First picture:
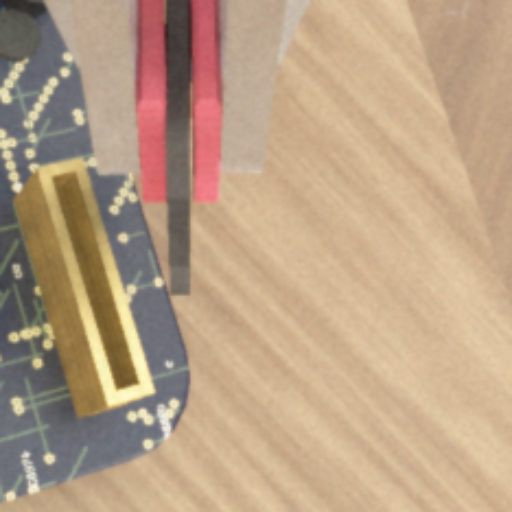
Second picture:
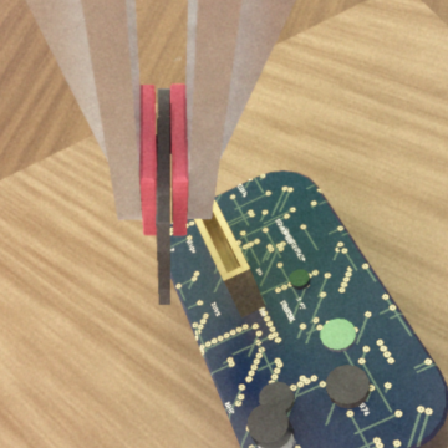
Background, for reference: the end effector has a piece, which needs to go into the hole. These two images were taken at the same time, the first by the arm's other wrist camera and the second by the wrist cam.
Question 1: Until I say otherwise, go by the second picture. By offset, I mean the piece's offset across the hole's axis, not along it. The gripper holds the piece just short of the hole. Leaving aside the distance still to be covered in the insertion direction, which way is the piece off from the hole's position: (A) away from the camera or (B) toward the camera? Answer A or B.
B

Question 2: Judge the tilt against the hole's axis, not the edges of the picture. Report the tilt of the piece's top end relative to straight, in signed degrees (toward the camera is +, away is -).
+17°

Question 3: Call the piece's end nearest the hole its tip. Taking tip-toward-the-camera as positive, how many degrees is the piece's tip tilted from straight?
-17 degrees

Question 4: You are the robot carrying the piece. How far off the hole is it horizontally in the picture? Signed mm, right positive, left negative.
-10.0 mm

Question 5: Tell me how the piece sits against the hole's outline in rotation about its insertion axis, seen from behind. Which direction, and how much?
Clockwise, 20 degrees

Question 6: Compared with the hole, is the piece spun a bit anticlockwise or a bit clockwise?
clockwise

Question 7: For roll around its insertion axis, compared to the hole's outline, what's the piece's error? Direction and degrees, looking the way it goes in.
Clockwise 20°

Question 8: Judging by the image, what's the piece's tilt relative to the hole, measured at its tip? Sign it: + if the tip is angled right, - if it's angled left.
-13°
